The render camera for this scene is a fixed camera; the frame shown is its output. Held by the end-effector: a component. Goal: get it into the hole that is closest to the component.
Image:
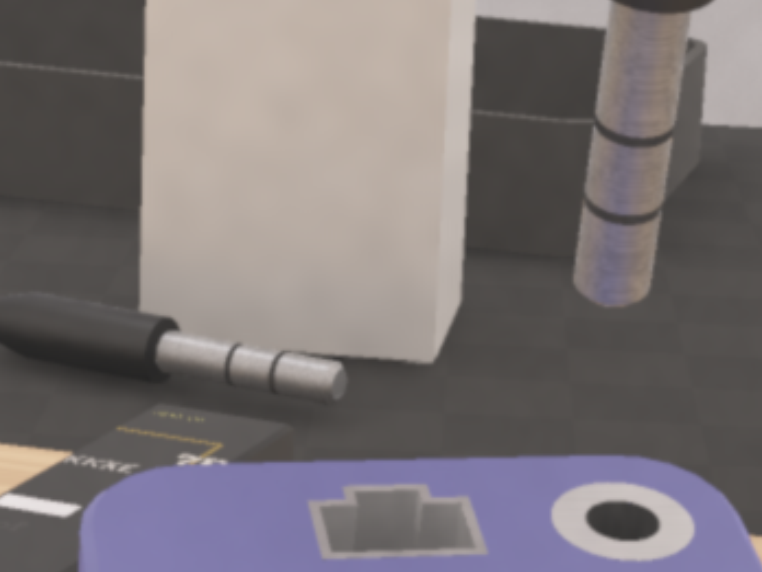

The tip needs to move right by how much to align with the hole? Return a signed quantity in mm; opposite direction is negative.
+4
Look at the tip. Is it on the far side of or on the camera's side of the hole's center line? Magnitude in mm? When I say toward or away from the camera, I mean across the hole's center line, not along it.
0 mm
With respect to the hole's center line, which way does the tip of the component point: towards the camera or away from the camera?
away
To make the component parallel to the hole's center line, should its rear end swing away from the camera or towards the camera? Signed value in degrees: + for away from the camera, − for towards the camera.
+9
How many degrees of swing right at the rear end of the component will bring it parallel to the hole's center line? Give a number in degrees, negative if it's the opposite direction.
-1
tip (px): x=610, y=291
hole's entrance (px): x=622, y=521
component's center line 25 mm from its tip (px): x=646, y=35
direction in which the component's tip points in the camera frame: [-0.12, 0.80, 0.58]
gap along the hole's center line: 22 mm
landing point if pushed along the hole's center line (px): x=581, y=513
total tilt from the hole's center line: 9°
